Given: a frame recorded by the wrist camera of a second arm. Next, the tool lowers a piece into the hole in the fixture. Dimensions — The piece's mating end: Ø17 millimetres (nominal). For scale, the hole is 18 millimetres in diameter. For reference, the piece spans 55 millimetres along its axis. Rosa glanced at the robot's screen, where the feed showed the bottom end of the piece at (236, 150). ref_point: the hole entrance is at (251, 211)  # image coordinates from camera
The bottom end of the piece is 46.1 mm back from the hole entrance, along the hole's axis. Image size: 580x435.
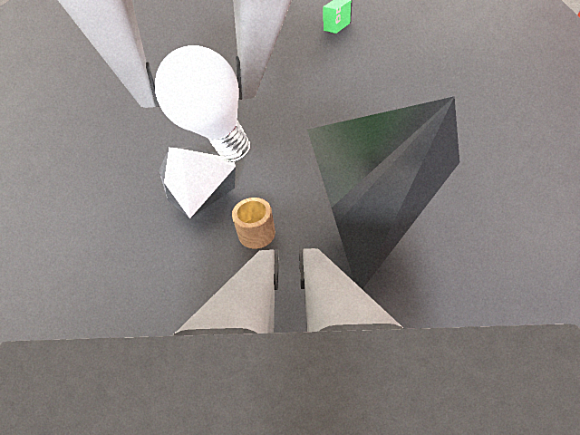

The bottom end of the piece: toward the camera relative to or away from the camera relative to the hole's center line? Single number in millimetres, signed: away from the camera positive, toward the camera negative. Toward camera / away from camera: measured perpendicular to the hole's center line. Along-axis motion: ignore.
2.0
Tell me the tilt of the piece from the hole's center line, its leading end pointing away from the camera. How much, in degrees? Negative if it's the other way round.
1.1
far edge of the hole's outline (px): (249, 201)
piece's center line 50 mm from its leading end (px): (182, 65)
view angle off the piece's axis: 52.4 degrees
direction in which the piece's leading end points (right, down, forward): [0.32, 0.54, 0.78]
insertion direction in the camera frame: [0.08, 0.64, 0.77]
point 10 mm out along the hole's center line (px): (248, 200)
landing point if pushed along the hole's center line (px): (250, 209)
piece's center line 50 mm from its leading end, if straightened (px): (212, 54)
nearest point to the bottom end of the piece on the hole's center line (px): (237, 153)
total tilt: 15.0 degrees
